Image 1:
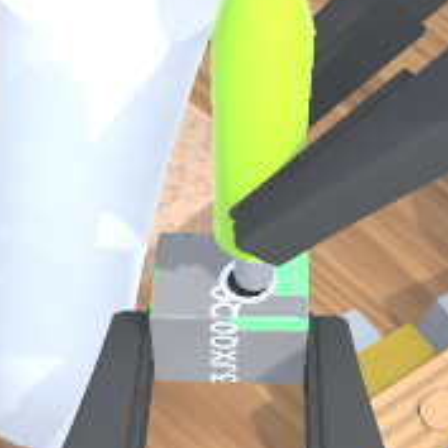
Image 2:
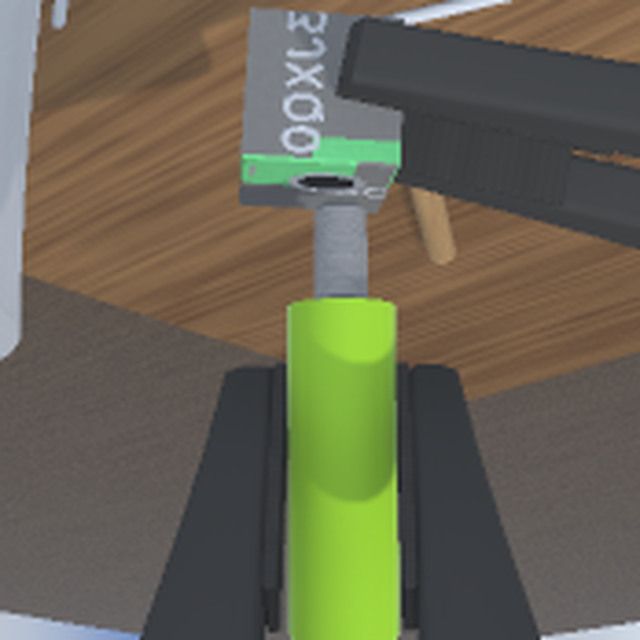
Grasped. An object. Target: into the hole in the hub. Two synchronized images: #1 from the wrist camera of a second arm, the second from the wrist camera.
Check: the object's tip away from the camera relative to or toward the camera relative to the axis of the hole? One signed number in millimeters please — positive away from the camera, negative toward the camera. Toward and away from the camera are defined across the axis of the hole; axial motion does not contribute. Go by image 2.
-1
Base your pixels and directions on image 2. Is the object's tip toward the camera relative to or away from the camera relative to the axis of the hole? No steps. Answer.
toward
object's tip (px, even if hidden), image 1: [254, 278]
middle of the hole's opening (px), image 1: [247, 280]
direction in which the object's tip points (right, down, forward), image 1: [-0.01, 0.63, 0.77]
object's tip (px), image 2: [340, 203]
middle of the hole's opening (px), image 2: [326, 182]
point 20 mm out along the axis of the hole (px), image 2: [318, 369]
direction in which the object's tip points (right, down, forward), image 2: [-0.01, -0.98, 0.21]
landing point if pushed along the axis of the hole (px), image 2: [341, 181]
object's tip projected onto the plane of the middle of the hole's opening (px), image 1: [253, 289]
